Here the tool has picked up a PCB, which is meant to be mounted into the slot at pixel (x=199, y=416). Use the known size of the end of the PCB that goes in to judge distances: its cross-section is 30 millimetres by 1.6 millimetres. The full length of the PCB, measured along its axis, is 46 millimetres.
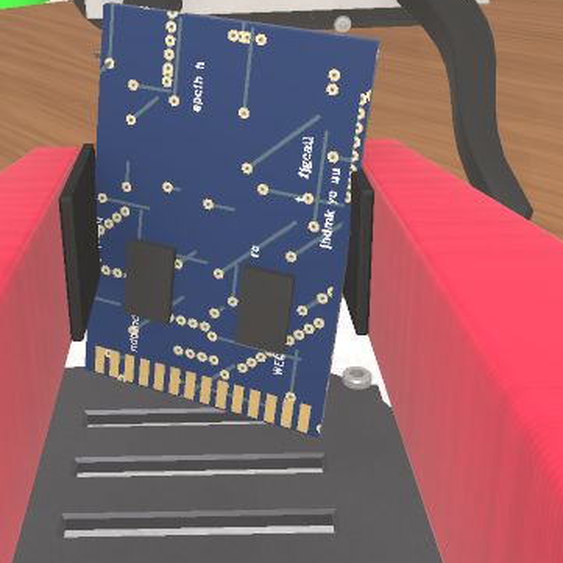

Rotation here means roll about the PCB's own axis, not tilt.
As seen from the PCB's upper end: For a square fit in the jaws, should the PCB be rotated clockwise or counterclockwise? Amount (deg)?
counterclockwise, 19.8°

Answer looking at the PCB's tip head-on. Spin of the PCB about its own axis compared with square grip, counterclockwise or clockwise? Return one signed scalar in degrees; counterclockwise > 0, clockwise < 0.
+19.8

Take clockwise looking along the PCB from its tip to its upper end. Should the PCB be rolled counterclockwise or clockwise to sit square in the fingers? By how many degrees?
clockwise, 19.8°
